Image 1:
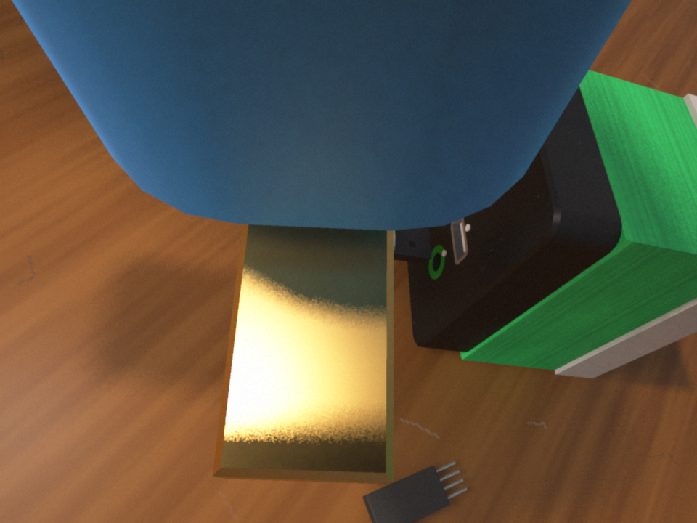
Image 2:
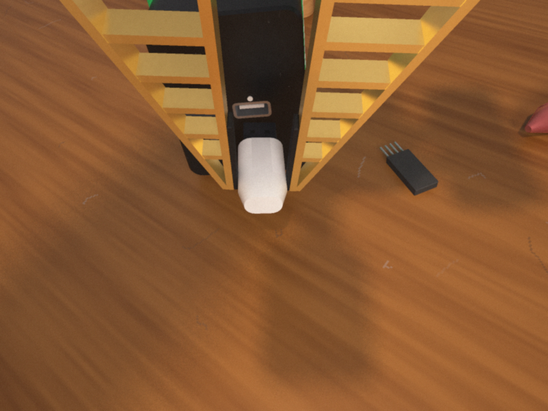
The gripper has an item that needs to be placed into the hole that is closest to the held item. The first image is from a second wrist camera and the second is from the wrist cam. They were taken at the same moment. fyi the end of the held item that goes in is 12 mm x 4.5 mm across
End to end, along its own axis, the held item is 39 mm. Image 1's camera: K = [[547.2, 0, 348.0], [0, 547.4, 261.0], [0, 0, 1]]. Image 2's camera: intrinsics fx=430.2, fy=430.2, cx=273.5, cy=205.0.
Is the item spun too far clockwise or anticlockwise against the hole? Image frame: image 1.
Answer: clockwise

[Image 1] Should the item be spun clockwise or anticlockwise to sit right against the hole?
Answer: anticlockwise

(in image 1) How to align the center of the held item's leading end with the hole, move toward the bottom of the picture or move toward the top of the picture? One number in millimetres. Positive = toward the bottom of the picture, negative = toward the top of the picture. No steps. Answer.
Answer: -2.5

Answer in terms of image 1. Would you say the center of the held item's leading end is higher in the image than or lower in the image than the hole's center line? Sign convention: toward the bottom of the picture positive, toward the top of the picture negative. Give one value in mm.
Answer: 2.5

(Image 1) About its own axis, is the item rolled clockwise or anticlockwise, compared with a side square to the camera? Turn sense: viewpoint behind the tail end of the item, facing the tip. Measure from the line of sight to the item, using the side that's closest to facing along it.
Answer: anticlockwise

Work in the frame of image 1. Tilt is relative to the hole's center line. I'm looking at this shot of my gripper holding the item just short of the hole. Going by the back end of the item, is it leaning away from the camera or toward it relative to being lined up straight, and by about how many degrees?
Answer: Toward the camera, 3°

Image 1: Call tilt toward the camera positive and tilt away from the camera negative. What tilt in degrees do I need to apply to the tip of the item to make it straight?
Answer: +3°

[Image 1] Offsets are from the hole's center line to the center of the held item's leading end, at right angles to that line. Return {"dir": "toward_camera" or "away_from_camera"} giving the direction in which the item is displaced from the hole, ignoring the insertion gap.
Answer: {"dir": "toward_camera"}

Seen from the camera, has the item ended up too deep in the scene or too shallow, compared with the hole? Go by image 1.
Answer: Too shallow

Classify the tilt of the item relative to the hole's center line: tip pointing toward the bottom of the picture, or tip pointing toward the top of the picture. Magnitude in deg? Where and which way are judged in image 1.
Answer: up, 2°
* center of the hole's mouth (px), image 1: [459, 238]
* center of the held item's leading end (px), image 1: [426, 241]
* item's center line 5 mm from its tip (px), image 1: [410, 239]
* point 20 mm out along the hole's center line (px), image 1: [394, 226]
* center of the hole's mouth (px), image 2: [252, 109]
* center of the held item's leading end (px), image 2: [259, 126]
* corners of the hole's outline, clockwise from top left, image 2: [234, 105], [267, 103], [269, 113], [236, 116]
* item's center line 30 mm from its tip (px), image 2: [262, 184]
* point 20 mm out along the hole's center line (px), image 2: [250, 144]
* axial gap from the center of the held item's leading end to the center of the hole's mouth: 10.4 mm
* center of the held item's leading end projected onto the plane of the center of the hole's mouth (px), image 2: [259, 109]
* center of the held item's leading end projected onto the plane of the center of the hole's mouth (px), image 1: [460, 247]
